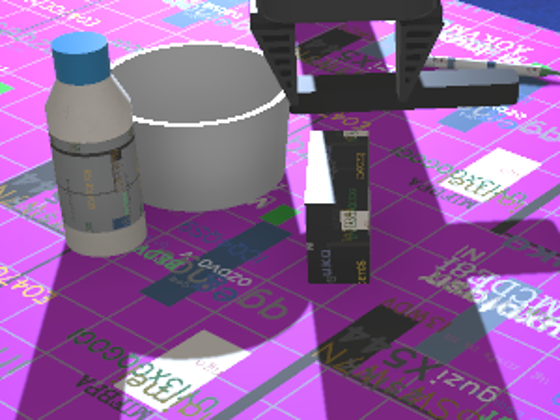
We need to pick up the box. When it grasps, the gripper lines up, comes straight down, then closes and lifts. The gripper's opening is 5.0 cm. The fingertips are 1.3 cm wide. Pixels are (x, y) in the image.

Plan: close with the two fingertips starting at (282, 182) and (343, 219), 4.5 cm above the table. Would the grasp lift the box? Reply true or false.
false
